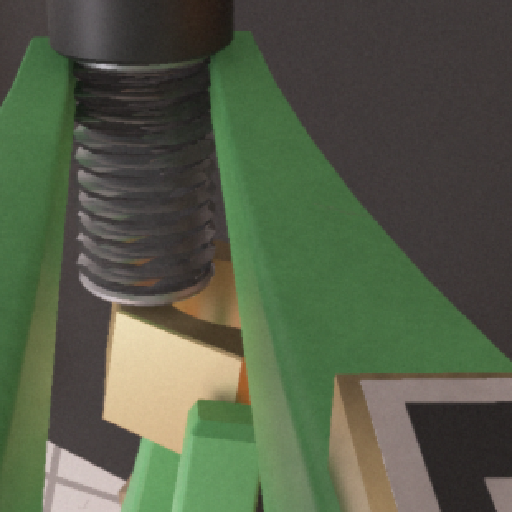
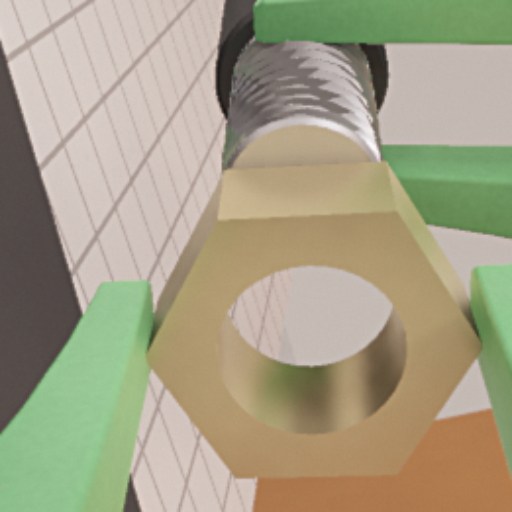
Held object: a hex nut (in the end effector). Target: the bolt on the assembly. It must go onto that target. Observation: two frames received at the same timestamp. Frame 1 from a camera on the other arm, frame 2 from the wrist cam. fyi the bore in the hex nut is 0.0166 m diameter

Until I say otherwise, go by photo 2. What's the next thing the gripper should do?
Tilt the hex nut's tail end 8° away from the viewer, pivoting on its leading end. Shift the hex nut 1 mm to the left and 9 mm toward the viewer. Then guide it straight on.
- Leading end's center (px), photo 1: (229, 291)
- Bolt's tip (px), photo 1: (146, 276)
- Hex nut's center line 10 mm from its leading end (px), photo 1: (216, 368)
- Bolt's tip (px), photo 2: (302, 195)
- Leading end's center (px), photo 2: (309, 290)
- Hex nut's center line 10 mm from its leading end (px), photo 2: (310, 335)
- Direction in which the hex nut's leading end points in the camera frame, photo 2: [0.09, -0.46, 0.88]
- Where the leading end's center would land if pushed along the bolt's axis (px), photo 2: (308, 280)
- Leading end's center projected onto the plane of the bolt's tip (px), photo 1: (229, 276)
